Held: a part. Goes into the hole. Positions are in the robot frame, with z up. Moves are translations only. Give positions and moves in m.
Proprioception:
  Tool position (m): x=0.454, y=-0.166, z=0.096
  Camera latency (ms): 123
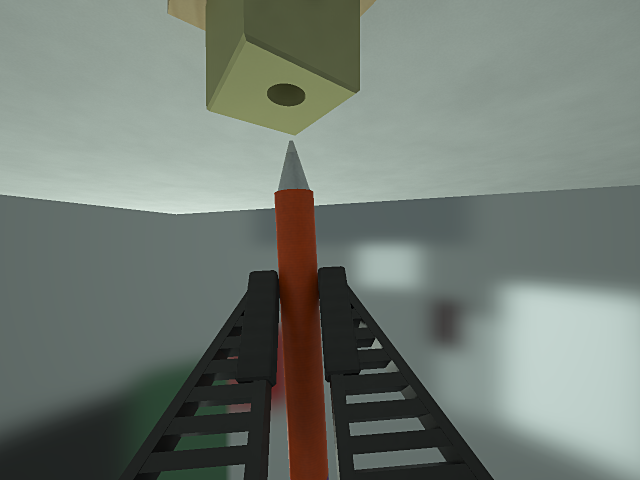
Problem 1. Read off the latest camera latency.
123 ms
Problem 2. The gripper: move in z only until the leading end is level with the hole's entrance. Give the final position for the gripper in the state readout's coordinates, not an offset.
x=0.454, y=-0.166, z=0.080
